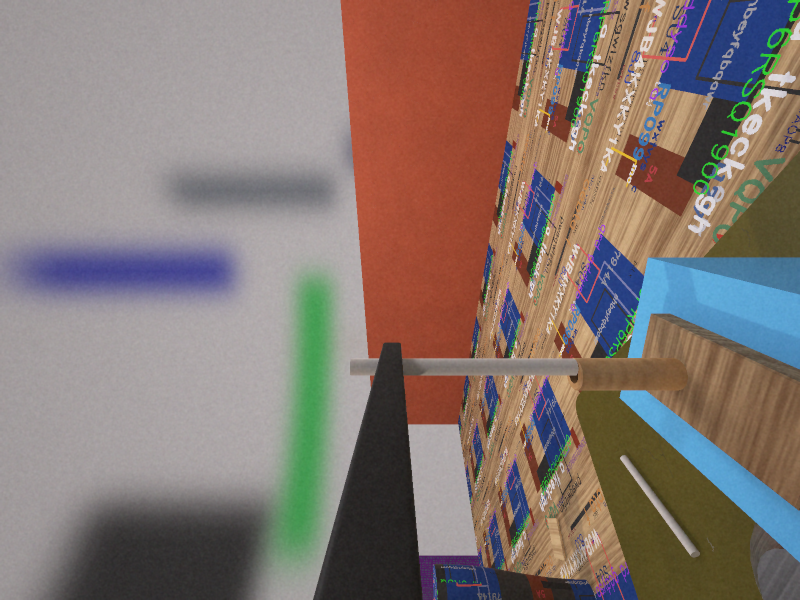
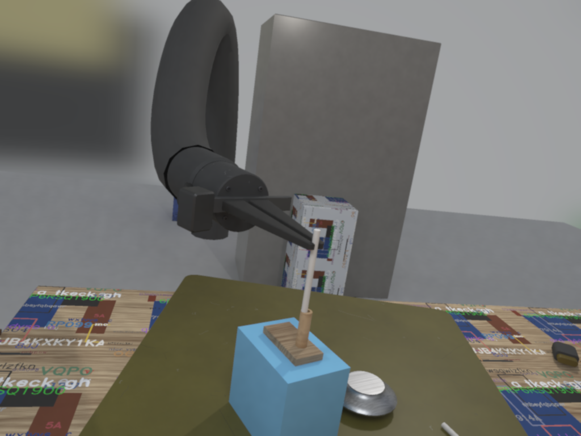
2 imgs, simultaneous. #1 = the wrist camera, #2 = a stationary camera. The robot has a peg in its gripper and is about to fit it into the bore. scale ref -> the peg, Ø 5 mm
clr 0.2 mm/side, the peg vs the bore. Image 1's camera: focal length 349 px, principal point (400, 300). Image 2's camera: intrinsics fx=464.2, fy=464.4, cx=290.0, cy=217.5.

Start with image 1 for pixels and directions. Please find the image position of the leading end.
(574, 367)

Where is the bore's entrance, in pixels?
(573, 374)

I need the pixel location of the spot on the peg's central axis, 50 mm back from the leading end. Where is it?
(406, 367)

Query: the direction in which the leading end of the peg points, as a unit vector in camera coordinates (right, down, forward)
[1.00, 0.00, 0.00]

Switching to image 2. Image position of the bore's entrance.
(306, 310)

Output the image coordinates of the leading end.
(304, 311)

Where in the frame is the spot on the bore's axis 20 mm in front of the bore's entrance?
(310, 287)

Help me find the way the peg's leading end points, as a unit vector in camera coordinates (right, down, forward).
[-0.14, 0.96, 0.26]

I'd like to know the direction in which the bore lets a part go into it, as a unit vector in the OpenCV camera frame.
[-0.14, 0.96, 0.26]

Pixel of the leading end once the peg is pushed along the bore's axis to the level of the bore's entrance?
(304, 311)

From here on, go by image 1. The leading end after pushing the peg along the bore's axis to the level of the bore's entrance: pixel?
(574, 367)

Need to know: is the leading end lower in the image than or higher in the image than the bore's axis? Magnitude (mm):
higher, 2.0 mm

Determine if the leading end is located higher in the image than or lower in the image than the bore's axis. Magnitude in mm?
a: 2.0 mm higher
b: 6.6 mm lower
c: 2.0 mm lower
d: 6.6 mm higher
a

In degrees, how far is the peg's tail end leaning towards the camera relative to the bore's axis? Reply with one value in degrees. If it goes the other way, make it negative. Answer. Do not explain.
0

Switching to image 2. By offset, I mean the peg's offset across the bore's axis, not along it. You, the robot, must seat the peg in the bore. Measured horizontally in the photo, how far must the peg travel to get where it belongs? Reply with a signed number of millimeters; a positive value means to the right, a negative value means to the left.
+1.8 mm

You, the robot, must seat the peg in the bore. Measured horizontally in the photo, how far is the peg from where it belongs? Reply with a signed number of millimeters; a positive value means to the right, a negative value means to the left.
-1.8 mm
